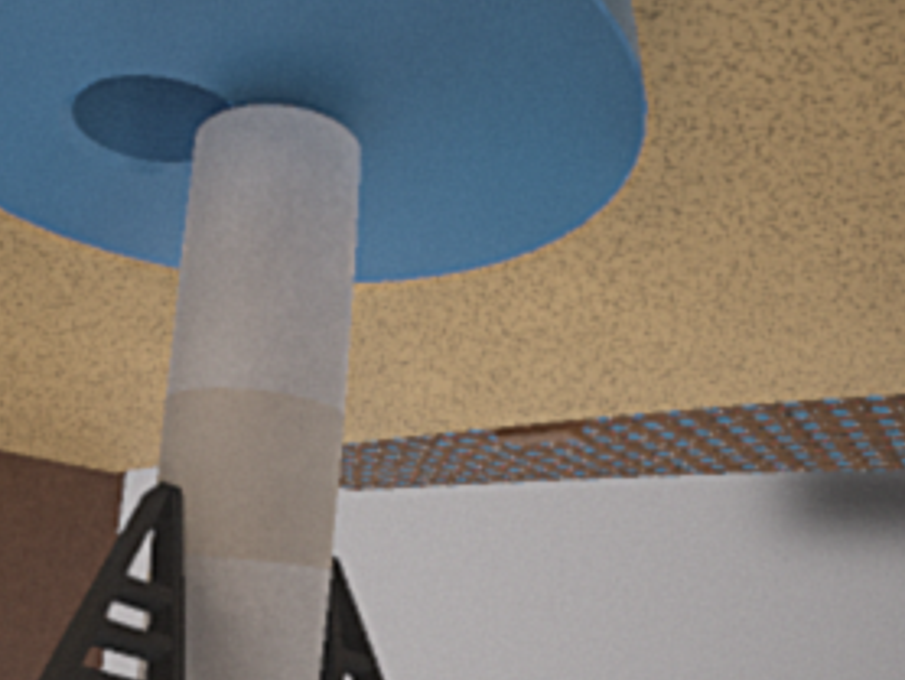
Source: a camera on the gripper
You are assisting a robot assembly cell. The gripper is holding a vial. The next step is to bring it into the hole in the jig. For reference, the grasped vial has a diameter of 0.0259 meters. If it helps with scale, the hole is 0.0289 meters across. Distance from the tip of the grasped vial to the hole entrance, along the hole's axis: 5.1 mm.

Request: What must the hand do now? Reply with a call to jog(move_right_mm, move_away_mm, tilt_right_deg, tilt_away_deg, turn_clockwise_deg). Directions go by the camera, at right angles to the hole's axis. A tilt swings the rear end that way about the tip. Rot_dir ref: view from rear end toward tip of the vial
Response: jog(-20.2, 9.0, -1, -2, 0)
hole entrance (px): [154, 130]
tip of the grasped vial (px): [278, 143]
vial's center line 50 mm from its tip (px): [250, 450]
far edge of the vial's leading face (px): [269, 174]
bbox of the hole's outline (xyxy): [69, 82, 239, 171]
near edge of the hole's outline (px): [154, 83]
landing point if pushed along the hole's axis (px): [280, 117]
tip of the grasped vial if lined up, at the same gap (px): [150, 154]
